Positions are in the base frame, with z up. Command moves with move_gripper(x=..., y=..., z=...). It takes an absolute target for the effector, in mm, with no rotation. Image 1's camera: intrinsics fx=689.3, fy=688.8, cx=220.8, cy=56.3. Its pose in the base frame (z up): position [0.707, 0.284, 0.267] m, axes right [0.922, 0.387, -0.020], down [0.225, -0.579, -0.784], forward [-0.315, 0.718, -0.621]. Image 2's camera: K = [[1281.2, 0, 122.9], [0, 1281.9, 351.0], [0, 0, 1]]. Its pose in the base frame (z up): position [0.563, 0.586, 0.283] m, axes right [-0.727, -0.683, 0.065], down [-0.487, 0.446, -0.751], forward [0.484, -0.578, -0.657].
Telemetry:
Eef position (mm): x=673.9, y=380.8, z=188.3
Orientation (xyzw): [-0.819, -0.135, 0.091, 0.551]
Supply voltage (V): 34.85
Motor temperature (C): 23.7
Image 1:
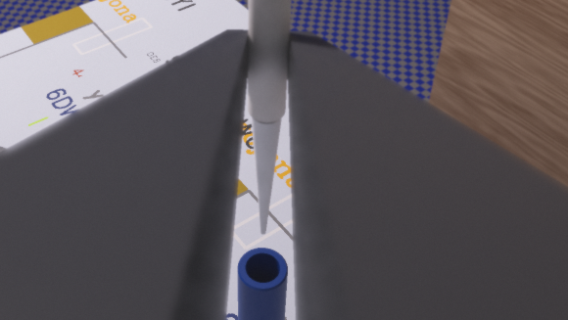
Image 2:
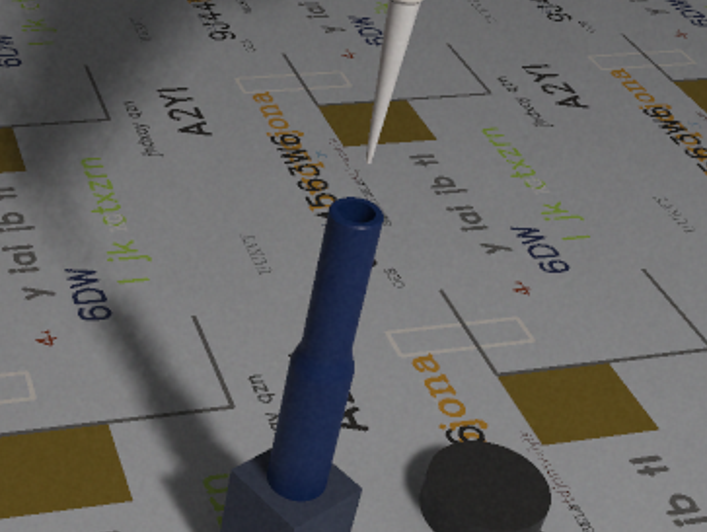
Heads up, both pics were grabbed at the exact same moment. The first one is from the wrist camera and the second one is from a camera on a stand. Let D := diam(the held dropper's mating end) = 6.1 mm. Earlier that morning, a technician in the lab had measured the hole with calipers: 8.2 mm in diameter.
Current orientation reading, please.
[-0.819, -0.135, 0.091, 0.551]
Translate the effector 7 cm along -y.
move_gripper(x=673.9, y=310.8, z=188.3)
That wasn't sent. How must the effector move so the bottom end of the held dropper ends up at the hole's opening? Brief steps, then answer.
Now at x=673.9, y=380.8, z=188.3
Move by x=0.2, y=-0.3, z=-13.0
x: 673.9 + 0.2 = 674.1
y: 380.8 - 0.3 = 380.5
z: 188.3 - 13.0 = 175.3
So: move_gripper(x=674.1, y=380.5, z=175.3)
